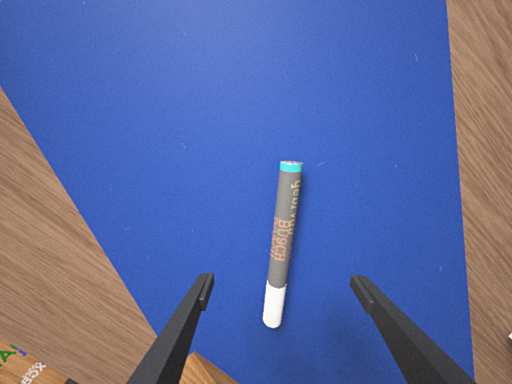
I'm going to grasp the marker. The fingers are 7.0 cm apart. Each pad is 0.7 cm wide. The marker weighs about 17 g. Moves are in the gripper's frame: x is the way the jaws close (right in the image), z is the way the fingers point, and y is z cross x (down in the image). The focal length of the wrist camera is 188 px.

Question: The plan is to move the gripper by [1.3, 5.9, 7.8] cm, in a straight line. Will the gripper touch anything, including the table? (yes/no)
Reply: yes

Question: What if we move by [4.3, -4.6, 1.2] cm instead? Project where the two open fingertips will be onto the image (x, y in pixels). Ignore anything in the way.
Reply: [297, 187] and [437, 187]

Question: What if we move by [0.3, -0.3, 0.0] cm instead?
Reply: [219, 272] and [356, 274]

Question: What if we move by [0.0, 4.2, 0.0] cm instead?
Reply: [219, 338] and [340, 341]
